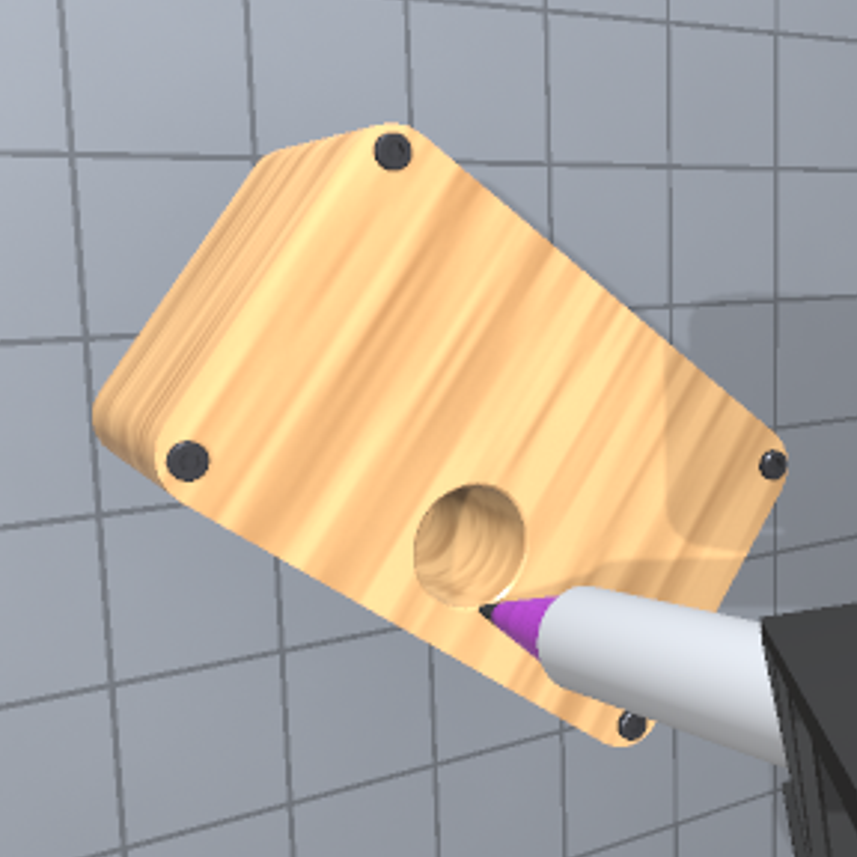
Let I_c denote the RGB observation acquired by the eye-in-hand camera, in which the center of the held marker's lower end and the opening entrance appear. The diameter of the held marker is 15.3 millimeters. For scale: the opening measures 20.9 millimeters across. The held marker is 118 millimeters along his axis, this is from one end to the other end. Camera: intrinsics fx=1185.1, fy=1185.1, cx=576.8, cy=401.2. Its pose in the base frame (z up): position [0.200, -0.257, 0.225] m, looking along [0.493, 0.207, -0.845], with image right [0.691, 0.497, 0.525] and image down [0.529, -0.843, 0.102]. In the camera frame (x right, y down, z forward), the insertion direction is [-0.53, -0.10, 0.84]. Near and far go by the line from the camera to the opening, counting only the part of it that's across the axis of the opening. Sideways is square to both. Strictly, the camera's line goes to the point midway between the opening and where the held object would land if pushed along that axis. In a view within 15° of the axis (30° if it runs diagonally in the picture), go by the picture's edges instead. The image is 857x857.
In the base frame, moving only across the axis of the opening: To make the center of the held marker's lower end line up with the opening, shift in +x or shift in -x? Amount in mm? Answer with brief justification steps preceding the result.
Move down in the image ≈ -8.5 mm, along [0.08, -1.00, 0.00]
Move away from the camera ≈ -6.1 mm, along [1.00, 0.08, 0.00]
x: -8.5 × 0.08 + -6.1 × 1.0 = -6.8 mm
So: -x, 6.8 mm
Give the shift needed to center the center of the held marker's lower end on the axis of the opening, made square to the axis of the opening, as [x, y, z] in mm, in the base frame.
[-6.8, 8.0, 0.0]
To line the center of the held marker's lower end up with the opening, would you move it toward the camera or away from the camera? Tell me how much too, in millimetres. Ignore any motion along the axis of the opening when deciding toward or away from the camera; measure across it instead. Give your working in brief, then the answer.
Leading end at (482, 609), opening at (473, 547)
Gap along the axis ≈ 1.5 mm
Pushed straight in, it lands at (478, 607)
Its miss has a component of 31.5 px away from the camera
Scale that way ≈ 5.13 px/mm
Offset = 31.5 / 5.13 = 6.1 mm
So: Toward, 6.1 mm
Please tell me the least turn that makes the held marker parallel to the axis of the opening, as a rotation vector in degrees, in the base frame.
[6, 3, 0]
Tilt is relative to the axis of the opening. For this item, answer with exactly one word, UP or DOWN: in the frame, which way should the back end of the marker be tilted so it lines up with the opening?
DOWN
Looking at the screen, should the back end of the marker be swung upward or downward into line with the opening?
downward
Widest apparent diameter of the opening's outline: 126 px
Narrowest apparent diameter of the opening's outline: 107 px
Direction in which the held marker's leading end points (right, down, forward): [-0.54, 0.01, 0.84]
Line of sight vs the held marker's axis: 29 deg
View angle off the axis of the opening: 30 deg
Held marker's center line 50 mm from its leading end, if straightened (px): (655, 704)
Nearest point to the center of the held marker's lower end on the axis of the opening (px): (477, 549)
